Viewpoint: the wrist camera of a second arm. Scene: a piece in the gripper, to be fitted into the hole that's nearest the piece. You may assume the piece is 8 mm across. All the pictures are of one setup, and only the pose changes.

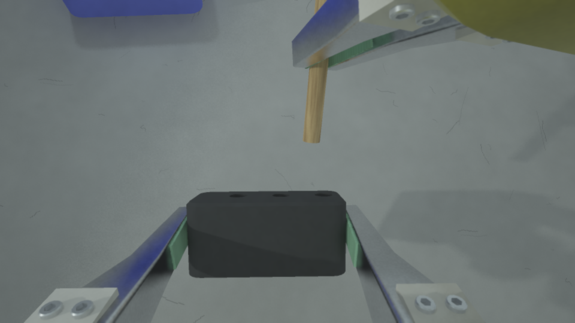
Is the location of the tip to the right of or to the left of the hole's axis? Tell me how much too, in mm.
left, 5.7 mm
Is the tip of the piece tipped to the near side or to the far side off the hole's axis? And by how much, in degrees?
far side, 11°
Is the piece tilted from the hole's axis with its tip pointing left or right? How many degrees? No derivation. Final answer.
left, 6°

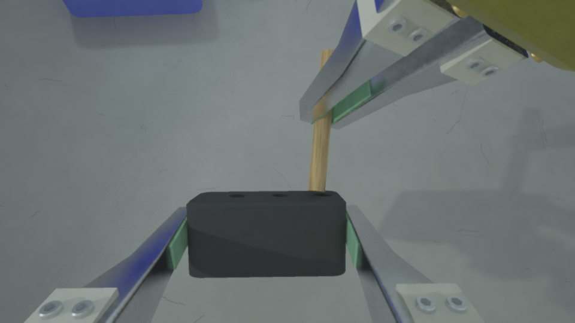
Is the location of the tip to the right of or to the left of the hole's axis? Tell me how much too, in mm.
left, 3.3 mm
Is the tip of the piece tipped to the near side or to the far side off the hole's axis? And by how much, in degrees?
near side, 13°
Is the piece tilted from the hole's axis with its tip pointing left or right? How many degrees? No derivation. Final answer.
left, 5°

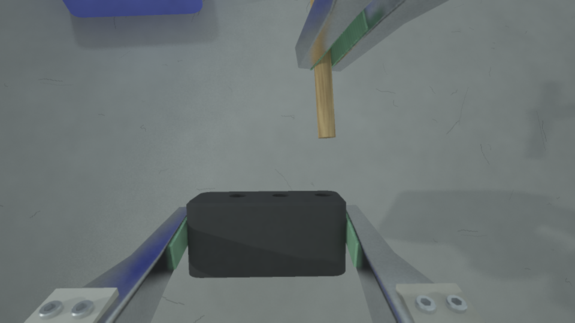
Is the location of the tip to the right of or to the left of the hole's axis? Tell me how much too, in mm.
right, 1.5 mm
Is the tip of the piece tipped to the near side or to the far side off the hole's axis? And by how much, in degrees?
near side, 5°
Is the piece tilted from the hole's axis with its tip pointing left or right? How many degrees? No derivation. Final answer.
right, 4°

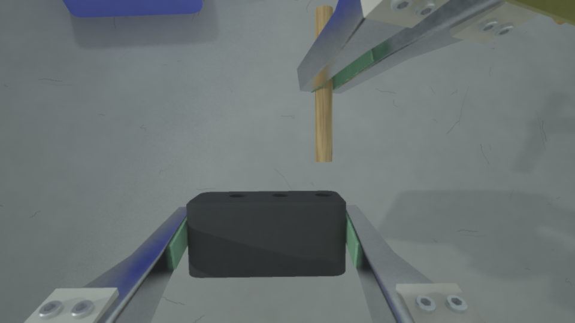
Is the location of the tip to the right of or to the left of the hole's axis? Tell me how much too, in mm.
0.0 mm
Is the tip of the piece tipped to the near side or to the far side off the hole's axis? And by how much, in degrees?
0°
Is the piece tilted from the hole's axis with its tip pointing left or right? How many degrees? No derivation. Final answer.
0°
